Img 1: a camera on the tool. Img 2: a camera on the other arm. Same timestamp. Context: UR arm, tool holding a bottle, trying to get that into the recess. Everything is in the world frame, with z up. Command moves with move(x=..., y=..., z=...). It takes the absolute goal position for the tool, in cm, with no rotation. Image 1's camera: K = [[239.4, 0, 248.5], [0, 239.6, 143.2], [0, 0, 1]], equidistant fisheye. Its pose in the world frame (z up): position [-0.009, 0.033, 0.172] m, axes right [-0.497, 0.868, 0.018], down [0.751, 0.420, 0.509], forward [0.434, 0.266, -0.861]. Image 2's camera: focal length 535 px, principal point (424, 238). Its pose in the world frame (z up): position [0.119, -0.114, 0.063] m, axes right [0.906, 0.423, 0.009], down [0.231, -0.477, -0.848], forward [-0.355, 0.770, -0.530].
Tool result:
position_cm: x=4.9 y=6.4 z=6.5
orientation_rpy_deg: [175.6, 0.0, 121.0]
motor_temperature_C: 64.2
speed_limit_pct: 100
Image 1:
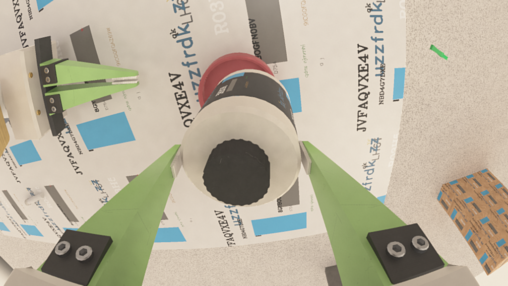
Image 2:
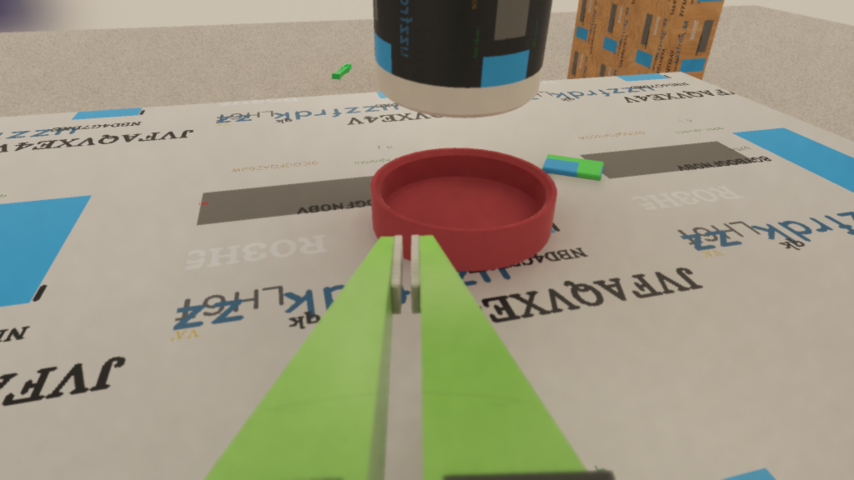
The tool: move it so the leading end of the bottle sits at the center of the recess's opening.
move(x=5.6, y=5.7, z=3.0)
